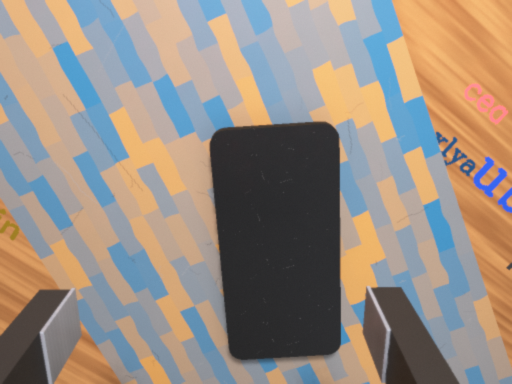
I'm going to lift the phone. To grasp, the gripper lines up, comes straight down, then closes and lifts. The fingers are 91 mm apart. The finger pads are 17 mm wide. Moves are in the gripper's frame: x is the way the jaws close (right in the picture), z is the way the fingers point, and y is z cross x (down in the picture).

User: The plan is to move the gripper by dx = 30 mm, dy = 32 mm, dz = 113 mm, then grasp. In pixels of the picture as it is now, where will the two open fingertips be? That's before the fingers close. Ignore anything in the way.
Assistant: (209, 250) and (367, 249)

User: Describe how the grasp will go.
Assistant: It's held firmly, and lifts cleanly.
